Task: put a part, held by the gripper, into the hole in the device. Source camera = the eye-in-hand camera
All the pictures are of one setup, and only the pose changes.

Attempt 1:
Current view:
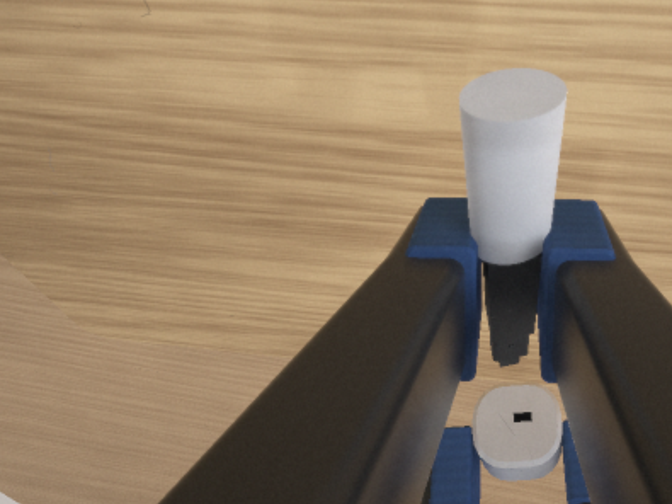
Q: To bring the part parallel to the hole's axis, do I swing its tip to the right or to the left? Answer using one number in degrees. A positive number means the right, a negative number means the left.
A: 4
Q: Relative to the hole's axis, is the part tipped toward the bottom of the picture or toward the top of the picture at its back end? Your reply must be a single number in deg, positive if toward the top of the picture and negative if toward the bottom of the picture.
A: -1
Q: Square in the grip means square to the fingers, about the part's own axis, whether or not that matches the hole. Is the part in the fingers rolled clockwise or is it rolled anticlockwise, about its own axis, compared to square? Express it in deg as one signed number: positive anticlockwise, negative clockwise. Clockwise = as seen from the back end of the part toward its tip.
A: 12
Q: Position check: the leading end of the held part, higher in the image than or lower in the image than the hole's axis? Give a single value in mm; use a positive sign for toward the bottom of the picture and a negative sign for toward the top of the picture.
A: -4.6
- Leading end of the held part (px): (508, 361)
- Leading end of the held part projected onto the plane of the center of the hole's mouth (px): (515, 396)

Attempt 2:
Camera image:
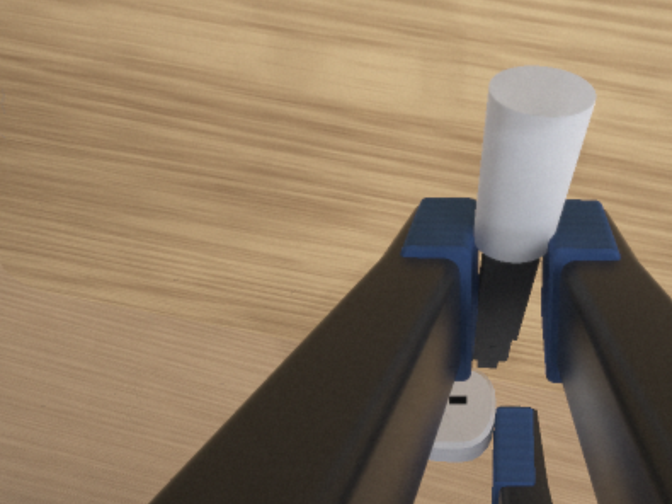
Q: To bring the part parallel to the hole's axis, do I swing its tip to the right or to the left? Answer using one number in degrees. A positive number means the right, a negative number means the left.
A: 3
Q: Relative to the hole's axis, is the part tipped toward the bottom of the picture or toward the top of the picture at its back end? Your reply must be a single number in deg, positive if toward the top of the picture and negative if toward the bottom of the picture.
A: 0
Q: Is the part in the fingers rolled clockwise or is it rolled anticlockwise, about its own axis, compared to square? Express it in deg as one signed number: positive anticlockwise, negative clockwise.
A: 0
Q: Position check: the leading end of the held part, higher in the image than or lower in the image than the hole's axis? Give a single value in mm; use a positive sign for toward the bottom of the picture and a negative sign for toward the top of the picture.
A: -0.1
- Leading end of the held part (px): (487, 363)
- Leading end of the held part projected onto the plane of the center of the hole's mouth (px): (485, 400)

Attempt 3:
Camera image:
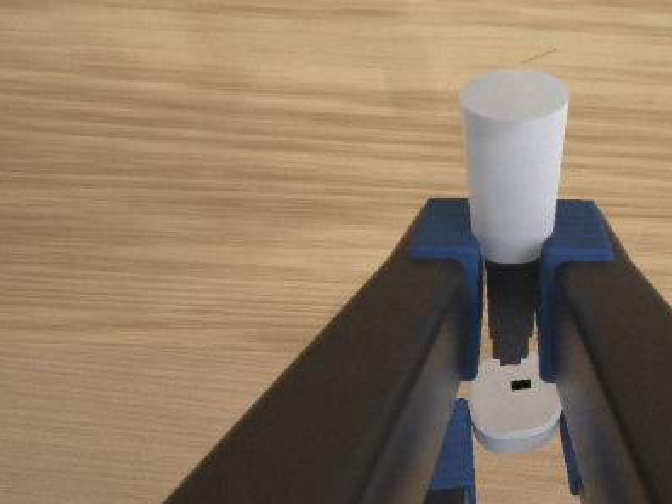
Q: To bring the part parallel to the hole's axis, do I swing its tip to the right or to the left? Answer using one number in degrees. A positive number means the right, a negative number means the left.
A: 0
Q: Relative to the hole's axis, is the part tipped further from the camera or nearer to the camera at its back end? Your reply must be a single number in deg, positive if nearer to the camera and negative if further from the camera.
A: 0
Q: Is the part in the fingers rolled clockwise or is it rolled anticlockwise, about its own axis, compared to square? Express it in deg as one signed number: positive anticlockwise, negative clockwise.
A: 2
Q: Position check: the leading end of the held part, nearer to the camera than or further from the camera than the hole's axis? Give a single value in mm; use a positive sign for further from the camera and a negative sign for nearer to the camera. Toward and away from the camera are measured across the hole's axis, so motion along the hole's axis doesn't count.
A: 1.4
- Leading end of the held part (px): (510, 361)
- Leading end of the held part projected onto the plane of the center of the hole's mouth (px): (509, 377)

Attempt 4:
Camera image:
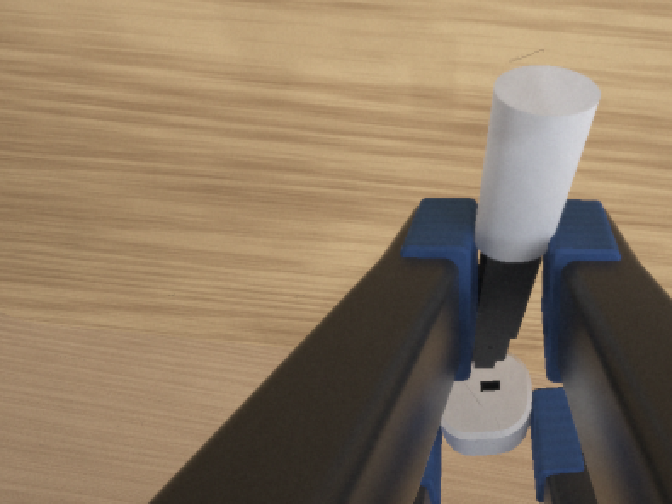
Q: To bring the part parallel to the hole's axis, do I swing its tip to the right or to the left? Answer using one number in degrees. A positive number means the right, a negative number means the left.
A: 6
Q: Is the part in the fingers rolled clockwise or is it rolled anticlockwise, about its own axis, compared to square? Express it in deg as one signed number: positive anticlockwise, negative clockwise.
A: 4
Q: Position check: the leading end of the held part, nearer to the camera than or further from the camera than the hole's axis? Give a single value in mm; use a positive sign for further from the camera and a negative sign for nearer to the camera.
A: 1.5
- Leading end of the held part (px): (483, 364)
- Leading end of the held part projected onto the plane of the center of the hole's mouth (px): (484, 379)

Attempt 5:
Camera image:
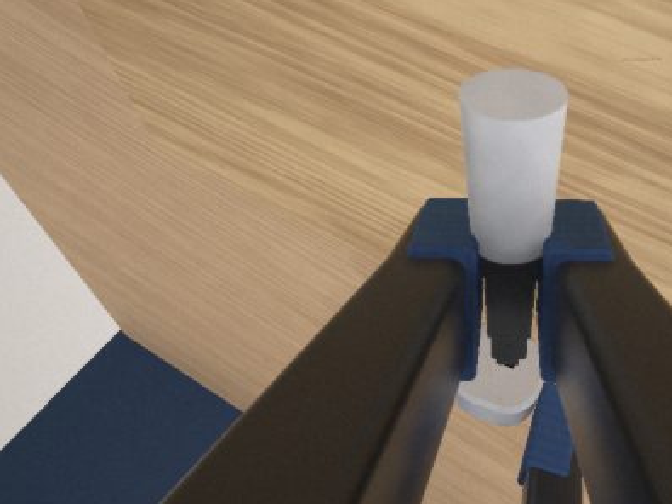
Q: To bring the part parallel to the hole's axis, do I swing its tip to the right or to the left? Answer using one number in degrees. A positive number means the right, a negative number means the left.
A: -2
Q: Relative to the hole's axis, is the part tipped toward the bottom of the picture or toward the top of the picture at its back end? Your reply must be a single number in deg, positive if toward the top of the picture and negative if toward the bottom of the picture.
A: 3
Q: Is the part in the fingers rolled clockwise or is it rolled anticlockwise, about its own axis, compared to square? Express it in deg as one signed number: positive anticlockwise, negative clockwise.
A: 0
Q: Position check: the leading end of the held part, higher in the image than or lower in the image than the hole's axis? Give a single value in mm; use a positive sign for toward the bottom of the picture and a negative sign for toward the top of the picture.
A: 2.2
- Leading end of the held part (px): (508, 361)
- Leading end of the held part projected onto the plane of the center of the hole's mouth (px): (507, 372)

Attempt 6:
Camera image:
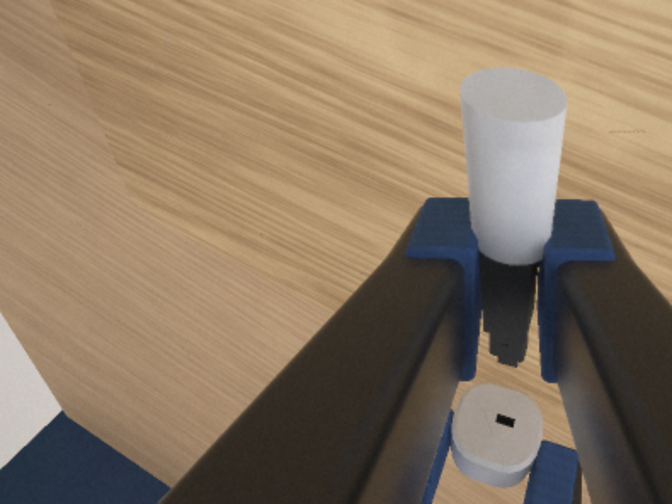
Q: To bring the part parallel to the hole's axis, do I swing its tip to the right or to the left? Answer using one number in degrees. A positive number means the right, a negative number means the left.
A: -4
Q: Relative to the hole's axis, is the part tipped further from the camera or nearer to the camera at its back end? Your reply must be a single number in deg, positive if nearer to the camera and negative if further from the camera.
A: 4
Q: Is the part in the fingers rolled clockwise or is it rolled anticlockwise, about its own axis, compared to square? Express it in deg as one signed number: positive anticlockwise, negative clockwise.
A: -14
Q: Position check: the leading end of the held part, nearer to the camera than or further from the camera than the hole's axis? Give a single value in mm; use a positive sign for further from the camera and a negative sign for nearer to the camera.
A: 3.9
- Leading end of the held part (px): (508, 361)
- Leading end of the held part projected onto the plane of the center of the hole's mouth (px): (500, 400)

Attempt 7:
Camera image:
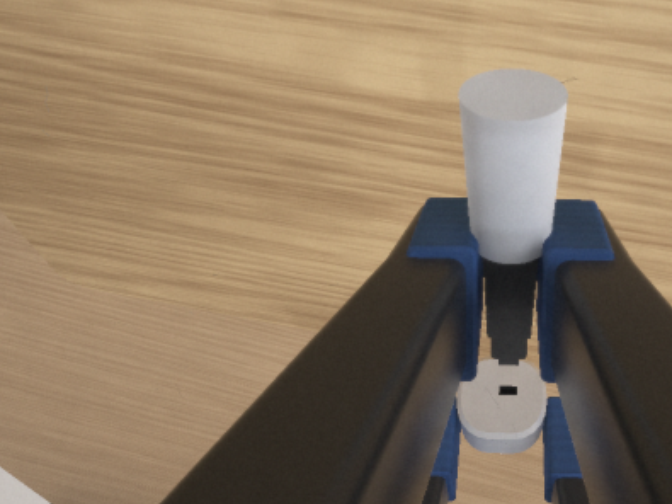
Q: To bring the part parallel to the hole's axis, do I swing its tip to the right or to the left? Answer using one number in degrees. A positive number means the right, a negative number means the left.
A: 0
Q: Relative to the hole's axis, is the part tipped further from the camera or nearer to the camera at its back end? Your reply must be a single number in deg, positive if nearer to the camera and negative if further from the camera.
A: 0
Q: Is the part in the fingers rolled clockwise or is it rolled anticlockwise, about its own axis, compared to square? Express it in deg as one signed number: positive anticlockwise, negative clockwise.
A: 0
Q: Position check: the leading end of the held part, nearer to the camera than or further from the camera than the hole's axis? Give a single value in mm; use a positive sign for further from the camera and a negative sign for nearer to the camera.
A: 0.0
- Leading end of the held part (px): (508, 361)
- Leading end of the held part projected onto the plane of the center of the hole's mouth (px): (508, 390)

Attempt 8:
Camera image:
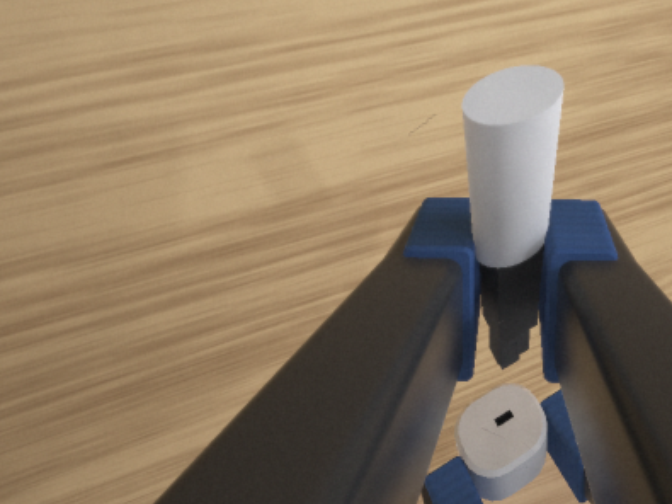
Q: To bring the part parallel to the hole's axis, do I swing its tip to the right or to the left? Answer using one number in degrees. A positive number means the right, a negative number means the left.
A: 1
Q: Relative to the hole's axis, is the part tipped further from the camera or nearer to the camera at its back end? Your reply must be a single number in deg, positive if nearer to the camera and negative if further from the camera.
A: 10
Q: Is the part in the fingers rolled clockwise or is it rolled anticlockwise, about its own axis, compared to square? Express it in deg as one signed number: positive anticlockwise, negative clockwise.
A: 30
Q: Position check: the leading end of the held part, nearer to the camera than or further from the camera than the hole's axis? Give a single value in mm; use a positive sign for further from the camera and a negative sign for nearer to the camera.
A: 1.0
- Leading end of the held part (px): (508, 361)
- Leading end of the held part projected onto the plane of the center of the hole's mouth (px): (512, 412)
